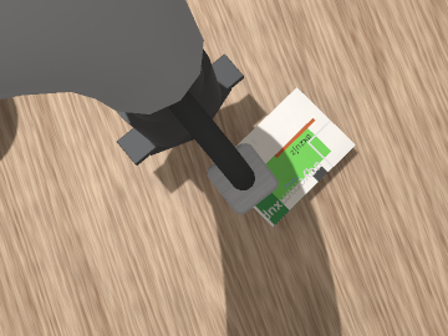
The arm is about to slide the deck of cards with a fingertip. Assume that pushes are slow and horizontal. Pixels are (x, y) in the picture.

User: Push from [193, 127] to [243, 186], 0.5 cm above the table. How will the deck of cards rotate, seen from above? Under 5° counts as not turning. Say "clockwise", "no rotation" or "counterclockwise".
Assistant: counterclockwise
